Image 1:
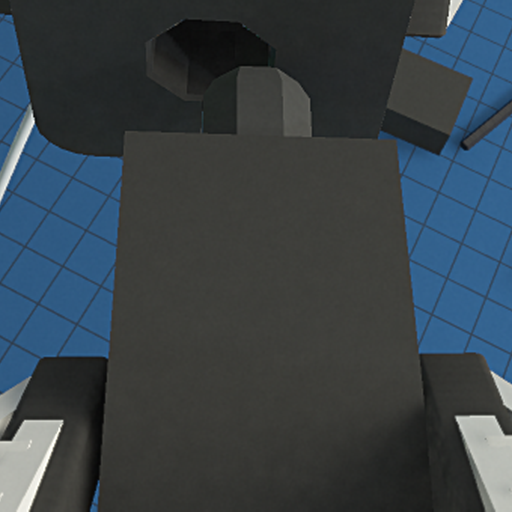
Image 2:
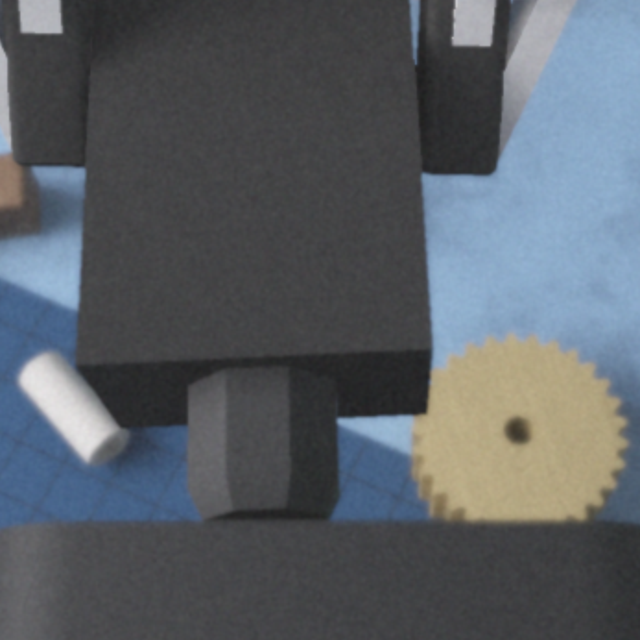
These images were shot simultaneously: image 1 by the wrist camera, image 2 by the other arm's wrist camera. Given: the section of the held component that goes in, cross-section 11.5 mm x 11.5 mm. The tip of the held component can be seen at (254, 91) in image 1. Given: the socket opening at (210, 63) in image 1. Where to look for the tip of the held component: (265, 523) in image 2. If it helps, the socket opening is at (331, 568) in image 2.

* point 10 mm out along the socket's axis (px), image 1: (206, 136)
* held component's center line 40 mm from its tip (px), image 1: (259, 466)
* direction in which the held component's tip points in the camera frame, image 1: [-0.03, -0.84, 0.55]
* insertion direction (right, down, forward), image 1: [0.00, -0.80, 0.60]
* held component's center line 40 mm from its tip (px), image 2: (261, 80)
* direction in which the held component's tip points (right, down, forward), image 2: [0.04, 0.93, -0.38]
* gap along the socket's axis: 0.34 cm
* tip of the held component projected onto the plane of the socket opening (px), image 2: (264, 568)
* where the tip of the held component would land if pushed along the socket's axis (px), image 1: (255, 67)

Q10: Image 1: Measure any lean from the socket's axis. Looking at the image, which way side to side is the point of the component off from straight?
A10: Left

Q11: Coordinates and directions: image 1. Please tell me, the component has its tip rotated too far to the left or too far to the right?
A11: Too far to the left.

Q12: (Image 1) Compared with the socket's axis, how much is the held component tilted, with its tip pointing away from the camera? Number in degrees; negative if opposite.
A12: -4

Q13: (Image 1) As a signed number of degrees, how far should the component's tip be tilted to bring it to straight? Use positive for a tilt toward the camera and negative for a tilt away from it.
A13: -4°

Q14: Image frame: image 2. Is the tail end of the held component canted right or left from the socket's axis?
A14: left

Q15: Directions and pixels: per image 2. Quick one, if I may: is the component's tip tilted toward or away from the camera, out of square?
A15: Toward

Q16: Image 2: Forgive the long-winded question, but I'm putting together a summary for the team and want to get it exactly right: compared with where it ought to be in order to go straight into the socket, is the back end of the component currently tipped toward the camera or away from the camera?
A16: Away
